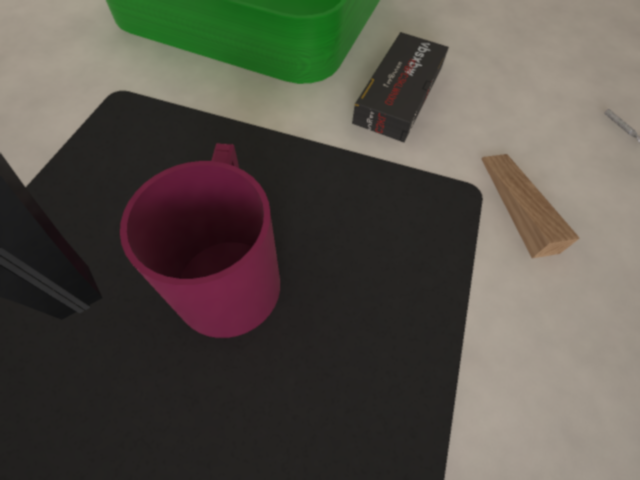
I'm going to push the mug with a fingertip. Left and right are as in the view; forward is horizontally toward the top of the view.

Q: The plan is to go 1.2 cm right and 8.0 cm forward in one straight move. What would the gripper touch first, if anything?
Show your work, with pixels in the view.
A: Path of the gripper's tip: [78, 294] to [168, 114]
Height above the table: 16.7 cm to 16.7 cm
Nothing is in the way.
Answer: Nothing
